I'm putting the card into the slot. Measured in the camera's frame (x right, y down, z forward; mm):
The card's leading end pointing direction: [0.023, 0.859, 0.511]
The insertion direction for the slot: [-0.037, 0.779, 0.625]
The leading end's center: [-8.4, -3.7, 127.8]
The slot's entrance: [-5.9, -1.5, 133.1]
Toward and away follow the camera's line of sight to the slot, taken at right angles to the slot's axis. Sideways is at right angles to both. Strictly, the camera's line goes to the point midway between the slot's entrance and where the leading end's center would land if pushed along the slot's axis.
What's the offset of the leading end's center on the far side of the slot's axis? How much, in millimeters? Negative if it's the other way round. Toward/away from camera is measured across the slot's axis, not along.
-3
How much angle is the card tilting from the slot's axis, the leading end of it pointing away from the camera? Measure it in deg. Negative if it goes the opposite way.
-8
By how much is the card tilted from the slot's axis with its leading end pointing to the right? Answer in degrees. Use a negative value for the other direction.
3
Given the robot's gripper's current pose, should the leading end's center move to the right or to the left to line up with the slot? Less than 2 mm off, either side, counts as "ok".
right
